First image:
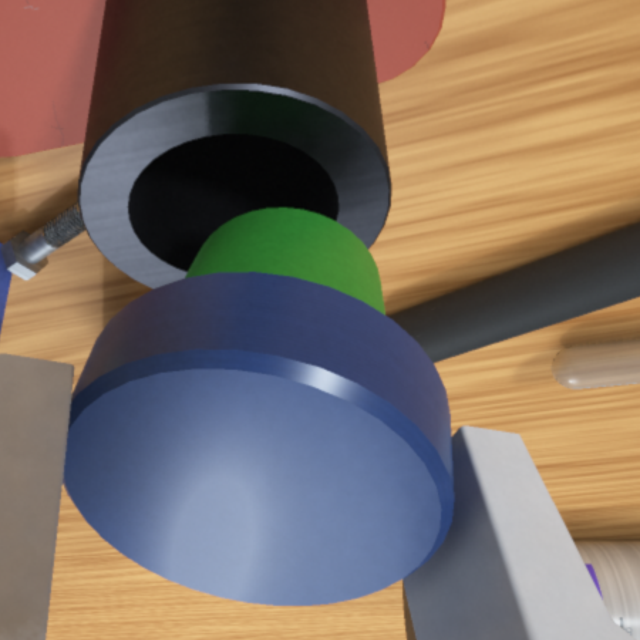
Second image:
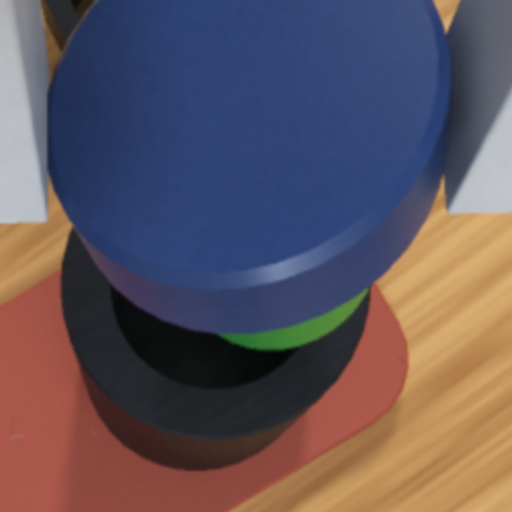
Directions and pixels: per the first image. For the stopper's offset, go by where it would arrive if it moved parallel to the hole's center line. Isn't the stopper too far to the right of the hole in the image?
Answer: Yes

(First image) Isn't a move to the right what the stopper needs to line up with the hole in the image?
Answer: No

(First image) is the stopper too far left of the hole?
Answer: no

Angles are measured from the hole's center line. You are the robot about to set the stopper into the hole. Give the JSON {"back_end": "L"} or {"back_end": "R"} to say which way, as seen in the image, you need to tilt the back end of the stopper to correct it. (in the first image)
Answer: {"back_end": "R"}

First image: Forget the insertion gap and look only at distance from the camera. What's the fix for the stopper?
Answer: Move it toward the camera.

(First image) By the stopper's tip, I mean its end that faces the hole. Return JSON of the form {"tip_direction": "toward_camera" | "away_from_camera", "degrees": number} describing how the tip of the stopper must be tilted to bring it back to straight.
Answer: {"tip_direction": "toward_camera", "degrees": 15}

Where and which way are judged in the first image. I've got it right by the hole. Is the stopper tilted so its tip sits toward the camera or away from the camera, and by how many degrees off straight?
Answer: Tip away from the camera, 15°
